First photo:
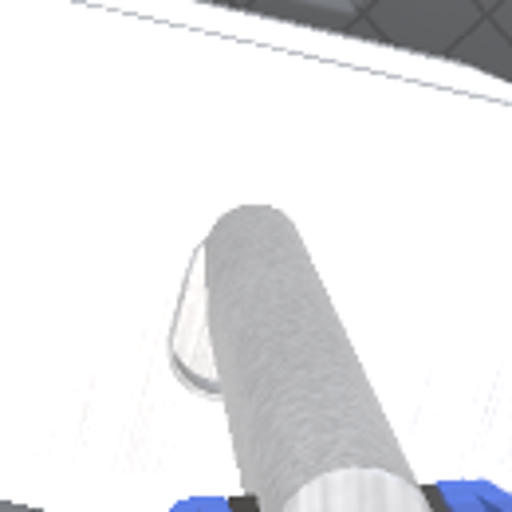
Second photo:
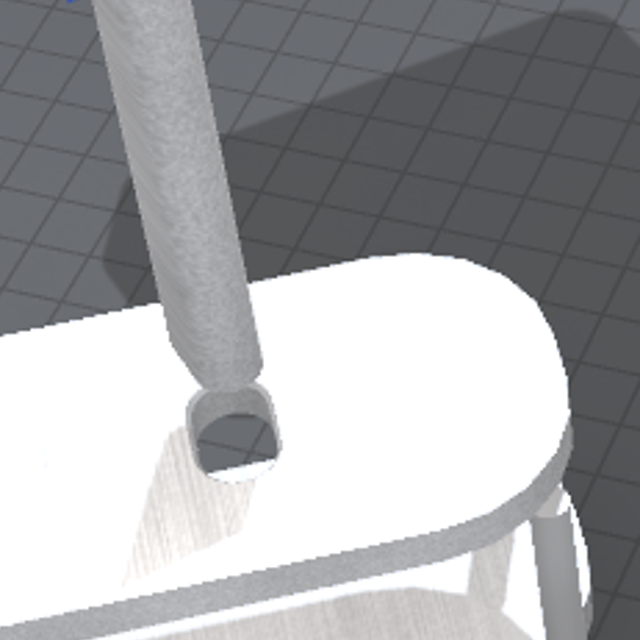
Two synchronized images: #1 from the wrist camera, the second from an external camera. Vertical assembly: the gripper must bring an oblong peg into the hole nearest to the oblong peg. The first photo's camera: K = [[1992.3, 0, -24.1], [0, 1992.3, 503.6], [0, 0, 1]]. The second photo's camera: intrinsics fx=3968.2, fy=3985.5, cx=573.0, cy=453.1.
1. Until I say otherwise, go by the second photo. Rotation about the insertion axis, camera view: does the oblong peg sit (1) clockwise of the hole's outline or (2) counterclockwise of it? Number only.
2

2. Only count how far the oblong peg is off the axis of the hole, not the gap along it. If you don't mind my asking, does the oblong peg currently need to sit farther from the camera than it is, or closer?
closer
